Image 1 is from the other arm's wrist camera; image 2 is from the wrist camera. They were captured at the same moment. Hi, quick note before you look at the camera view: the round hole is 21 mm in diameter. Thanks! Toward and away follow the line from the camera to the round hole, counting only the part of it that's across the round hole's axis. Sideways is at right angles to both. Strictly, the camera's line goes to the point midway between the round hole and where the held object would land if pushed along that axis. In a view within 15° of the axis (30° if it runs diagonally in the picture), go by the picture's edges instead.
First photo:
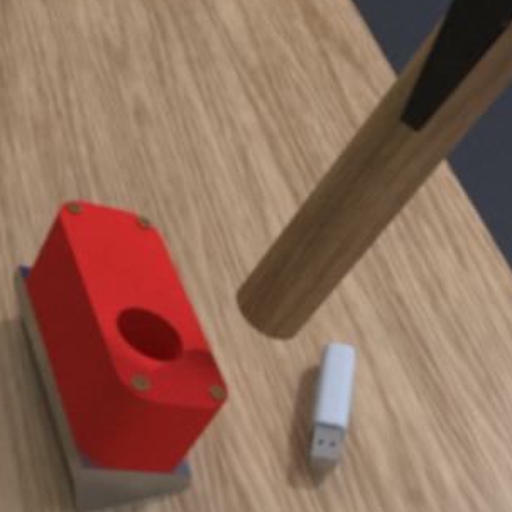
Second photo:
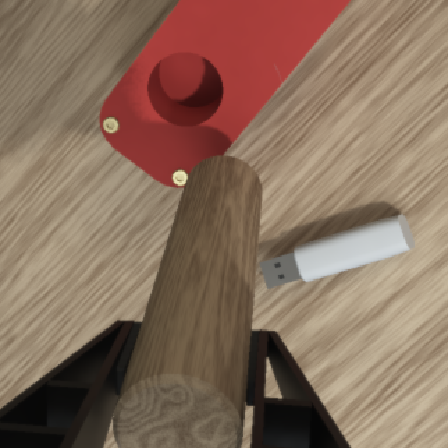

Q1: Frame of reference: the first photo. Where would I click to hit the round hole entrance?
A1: x=150, y=334
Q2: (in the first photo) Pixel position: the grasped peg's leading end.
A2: x=265, y=315
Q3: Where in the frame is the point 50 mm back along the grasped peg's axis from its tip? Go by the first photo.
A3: x=380, y=169
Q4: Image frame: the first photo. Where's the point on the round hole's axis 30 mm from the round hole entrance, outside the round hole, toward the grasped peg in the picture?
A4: x=201, y=252
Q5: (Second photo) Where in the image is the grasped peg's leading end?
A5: x=223, y=190
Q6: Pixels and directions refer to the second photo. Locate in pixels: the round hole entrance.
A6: x=185, y=89
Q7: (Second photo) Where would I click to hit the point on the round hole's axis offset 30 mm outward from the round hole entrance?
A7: x=170, y=118
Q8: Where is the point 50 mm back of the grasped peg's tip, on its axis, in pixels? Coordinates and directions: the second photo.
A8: x=204, y=288
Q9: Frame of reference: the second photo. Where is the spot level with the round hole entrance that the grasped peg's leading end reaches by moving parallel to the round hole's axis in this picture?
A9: x=229, y=164
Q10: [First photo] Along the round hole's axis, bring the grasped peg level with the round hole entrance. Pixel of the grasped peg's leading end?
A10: x=227, y=367
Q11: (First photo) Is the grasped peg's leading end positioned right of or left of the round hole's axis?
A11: right
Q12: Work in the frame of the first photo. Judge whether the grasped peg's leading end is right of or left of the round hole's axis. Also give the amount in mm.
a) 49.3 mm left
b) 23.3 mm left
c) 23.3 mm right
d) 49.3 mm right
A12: c
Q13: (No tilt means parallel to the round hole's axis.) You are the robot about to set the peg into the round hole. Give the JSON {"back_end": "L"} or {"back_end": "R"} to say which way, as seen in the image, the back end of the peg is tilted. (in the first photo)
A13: {"back_end": "R"}
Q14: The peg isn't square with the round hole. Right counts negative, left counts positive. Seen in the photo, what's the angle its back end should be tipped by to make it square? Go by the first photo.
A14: 3°
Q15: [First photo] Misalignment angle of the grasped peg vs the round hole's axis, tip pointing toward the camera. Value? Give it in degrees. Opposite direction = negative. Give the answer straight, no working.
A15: -1
